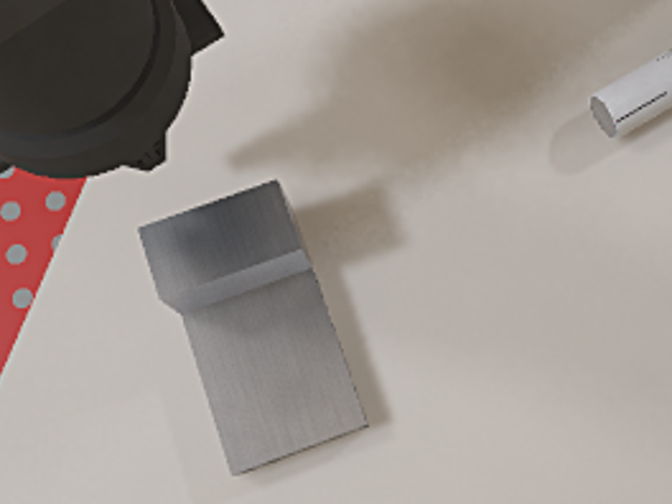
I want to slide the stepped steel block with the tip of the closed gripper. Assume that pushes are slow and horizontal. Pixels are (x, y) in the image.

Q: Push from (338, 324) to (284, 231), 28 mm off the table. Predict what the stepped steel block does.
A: It slides, and turns counterclockwise by about 20° (seen from above).
